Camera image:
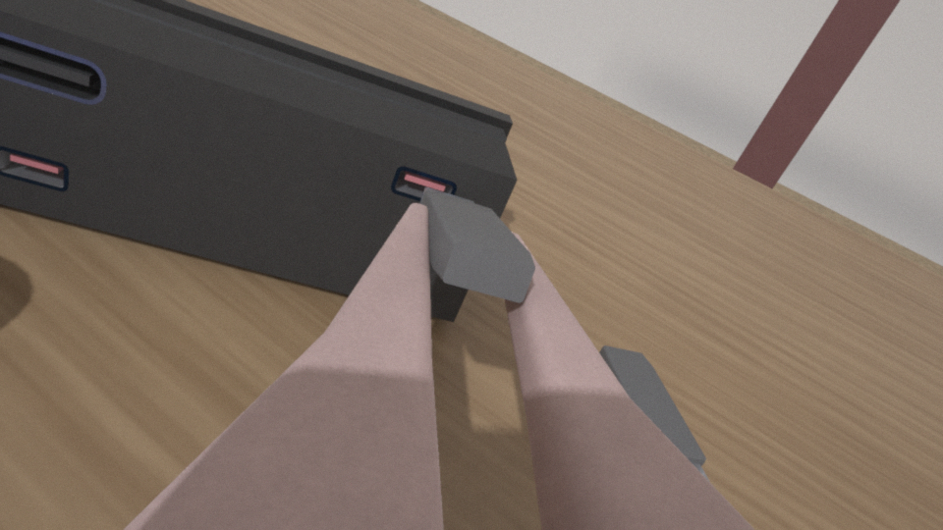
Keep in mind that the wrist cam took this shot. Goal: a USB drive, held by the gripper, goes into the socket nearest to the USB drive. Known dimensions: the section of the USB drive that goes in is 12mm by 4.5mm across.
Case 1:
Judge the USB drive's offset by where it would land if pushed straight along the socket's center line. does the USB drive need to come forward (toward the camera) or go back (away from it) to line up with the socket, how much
forward, 2.2 mm
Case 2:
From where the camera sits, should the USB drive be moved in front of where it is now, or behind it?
in front
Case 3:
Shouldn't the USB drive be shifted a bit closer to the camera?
Yes
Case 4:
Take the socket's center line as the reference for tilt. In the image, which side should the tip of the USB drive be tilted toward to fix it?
Right
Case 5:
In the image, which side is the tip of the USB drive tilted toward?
Left
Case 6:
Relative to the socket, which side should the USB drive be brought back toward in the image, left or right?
Left
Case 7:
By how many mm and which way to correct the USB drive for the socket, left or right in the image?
5.2 mm left
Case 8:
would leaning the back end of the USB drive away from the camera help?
yes
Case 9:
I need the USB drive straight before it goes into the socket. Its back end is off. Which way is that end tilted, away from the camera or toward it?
Toward the camera.
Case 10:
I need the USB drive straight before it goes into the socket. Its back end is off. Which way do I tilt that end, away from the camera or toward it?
Away from the camera.
